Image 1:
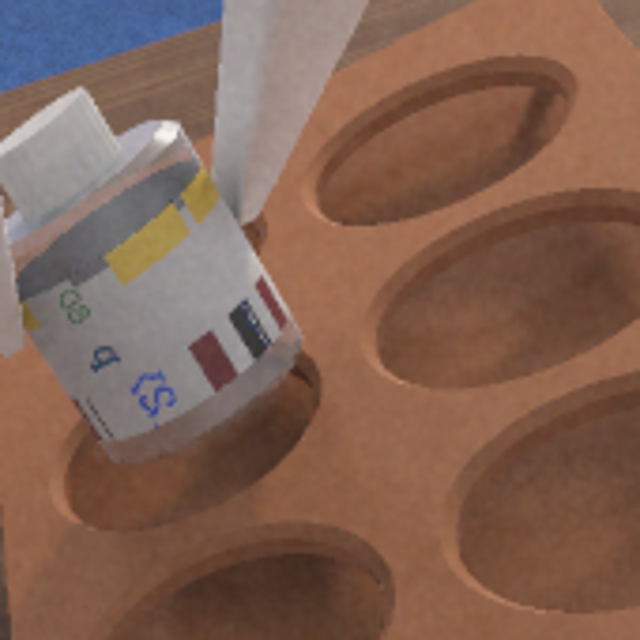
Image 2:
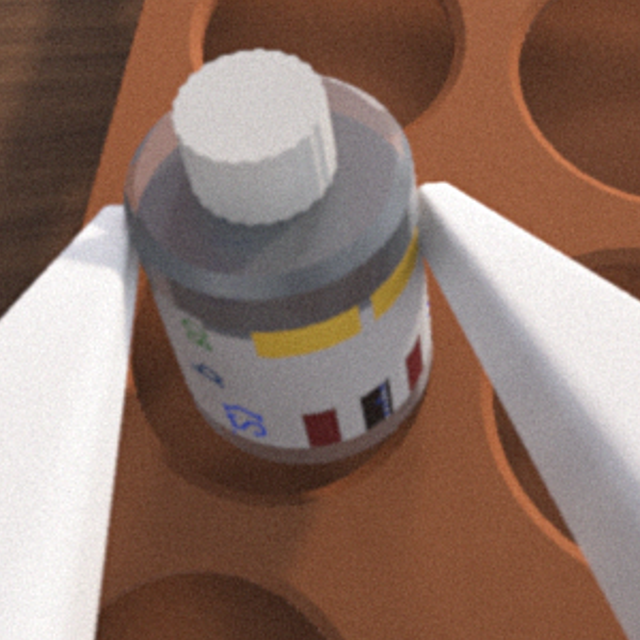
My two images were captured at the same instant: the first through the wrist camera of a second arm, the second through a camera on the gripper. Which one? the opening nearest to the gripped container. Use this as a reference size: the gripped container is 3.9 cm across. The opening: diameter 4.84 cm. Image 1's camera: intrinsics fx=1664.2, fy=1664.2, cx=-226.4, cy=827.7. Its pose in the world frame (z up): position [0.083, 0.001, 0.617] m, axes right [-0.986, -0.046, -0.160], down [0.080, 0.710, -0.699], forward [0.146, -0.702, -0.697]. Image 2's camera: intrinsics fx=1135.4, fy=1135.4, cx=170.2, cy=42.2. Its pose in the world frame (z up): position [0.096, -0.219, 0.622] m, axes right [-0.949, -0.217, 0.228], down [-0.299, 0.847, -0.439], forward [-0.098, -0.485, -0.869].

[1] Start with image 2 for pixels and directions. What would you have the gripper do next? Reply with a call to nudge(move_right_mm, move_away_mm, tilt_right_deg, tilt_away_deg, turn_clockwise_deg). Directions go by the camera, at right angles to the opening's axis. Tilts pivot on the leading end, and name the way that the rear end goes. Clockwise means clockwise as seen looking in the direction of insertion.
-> nudge(-5.6, 4.6, 4, -16, 0)
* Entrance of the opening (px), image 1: (180, 432)
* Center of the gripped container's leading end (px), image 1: (207, 403)
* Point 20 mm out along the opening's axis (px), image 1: (140, 346)
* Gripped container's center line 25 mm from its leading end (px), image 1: (136, 288)
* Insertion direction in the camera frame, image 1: [0.50, 0.62, 0.60]
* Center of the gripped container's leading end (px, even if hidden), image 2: (307, 353)
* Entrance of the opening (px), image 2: (270, 338)
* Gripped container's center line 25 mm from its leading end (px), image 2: (285, 260)
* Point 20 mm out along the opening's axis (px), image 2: (263, 299)
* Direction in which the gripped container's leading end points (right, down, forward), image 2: [0.21, 0.72, 0.66]
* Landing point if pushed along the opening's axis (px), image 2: (308, 362)
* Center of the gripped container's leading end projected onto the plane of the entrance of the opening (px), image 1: (217, 425)

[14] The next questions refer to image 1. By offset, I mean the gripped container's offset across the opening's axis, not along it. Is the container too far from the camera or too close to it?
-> Too close to the camera, by 3 mm.
